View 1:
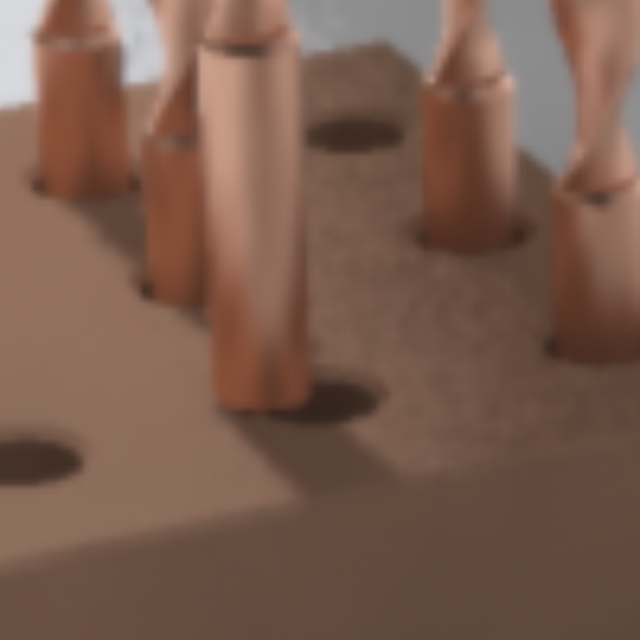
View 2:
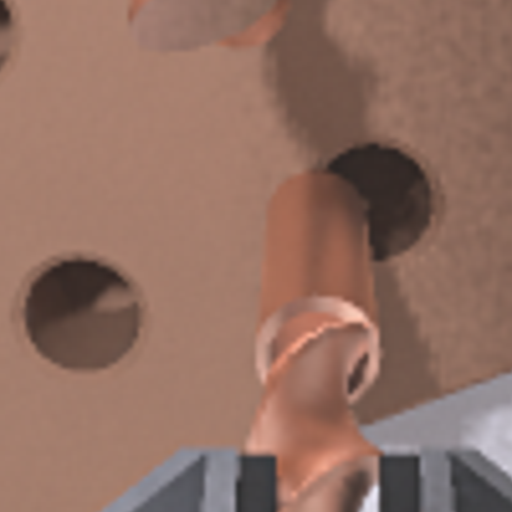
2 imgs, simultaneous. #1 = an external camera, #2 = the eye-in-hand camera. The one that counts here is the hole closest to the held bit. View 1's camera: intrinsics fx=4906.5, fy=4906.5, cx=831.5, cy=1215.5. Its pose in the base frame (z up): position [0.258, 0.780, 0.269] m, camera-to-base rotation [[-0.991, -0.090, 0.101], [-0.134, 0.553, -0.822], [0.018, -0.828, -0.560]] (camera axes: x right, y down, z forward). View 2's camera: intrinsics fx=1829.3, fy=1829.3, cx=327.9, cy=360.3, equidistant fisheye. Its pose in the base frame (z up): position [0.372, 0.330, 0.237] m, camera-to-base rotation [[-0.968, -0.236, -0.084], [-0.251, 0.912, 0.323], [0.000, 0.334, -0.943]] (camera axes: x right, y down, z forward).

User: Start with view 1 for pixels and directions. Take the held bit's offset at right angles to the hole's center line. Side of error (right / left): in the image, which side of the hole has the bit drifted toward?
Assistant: Left
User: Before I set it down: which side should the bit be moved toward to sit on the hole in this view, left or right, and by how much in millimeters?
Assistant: Right, 5.1 millimeters
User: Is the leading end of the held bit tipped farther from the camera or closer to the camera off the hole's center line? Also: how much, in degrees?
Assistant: 2° farther
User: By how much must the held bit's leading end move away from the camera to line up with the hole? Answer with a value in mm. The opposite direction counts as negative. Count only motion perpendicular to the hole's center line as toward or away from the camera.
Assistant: 0.9
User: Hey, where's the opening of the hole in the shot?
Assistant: [318, 395]
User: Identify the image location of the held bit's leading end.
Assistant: [262, 398]
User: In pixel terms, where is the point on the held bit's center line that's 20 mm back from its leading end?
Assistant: [254, 196]
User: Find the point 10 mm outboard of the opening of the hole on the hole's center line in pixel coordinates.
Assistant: [314, 294]
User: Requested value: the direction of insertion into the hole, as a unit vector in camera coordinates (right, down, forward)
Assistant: [-0.02, 0.83, 0.56]
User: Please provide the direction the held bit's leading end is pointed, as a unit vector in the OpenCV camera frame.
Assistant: [-0.03, 0.81, 0.58]
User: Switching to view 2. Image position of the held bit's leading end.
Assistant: [316, 216]
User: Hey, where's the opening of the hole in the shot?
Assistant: [372, 206]
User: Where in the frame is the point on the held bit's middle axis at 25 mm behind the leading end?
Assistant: [317, 308]
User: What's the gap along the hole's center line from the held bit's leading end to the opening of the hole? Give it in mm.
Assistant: 0.3 mm
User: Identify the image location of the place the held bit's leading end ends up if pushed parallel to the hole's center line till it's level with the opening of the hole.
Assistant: [316, 215]
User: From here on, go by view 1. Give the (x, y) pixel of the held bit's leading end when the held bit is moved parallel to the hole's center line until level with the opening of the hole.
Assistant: [263, 400]
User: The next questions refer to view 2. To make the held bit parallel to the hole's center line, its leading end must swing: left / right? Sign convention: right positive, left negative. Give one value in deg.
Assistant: 1
